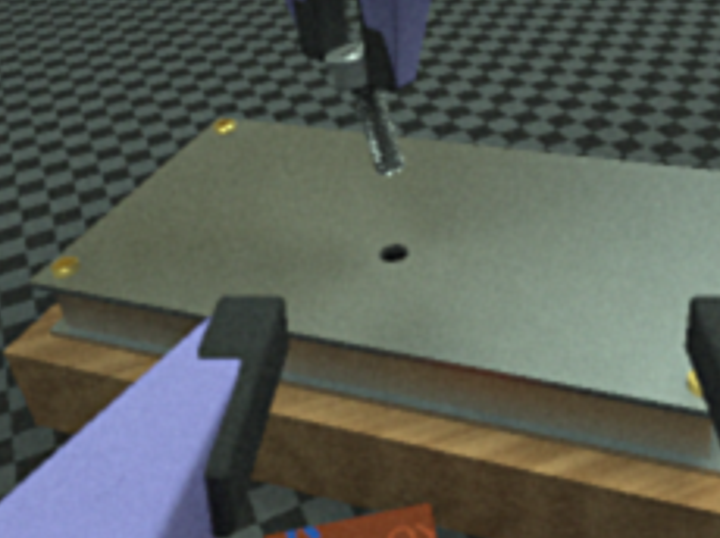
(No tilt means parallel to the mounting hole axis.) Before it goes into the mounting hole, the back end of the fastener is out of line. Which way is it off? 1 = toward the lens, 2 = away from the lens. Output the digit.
2
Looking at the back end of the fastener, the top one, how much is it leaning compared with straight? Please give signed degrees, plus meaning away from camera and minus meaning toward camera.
+11.2°
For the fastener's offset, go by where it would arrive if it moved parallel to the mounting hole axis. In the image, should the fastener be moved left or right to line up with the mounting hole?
Left
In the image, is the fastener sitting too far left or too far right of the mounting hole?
Right
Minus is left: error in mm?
1.9 mm
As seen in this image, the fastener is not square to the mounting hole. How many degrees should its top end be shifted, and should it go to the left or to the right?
8.2 degrees, to the right
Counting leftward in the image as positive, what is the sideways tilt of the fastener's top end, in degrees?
8.2°
